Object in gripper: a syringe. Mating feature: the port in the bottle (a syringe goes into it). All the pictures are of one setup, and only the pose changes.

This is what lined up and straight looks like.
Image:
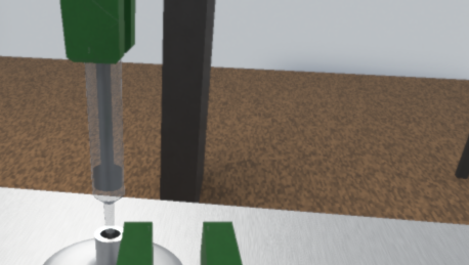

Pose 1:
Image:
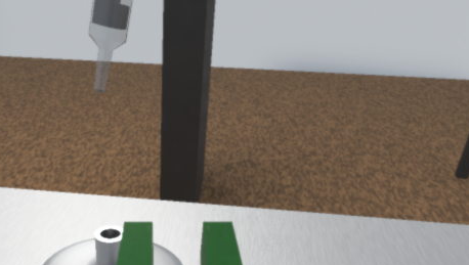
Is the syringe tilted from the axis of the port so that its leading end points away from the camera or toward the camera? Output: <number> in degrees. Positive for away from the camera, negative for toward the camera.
-2
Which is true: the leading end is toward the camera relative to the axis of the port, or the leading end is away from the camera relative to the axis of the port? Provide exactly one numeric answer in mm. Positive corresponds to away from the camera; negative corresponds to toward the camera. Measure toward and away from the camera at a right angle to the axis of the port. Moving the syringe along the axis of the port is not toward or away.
-4
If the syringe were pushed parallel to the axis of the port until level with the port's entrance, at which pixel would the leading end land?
[106, 239]

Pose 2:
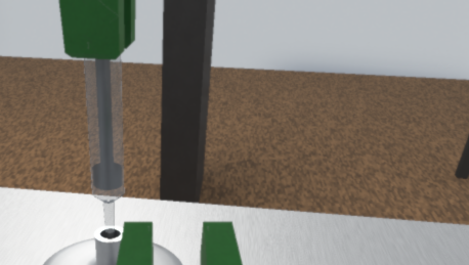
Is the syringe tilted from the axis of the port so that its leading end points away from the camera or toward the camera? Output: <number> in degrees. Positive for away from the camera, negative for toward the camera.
0
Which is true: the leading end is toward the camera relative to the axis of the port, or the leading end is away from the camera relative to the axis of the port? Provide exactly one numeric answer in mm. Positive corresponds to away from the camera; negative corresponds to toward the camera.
-2
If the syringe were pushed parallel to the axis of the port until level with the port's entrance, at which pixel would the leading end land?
[110, 237]

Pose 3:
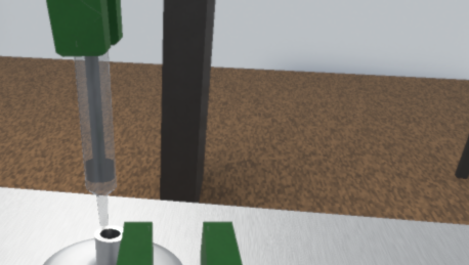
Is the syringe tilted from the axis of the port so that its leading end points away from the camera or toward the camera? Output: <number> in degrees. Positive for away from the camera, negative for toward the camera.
-5
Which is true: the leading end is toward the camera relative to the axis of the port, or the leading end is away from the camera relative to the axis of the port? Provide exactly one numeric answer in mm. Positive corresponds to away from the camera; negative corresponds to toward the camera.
5
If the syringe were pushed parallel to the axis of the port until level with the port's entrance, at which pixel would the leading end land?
[104, 227]

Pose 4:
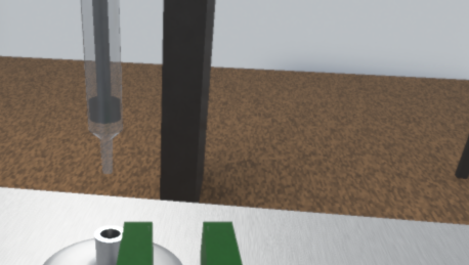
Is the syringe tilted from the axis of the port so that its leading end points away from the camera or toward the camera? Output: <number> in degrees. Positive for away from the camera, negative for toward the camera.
0
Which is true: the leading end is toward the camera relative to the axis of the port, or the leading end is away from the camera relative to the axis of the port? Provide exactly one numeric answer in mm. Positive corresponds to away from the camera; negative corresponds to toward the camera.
-1
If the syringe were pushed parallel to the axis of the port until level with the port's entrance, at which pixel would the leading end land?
[110, 234]
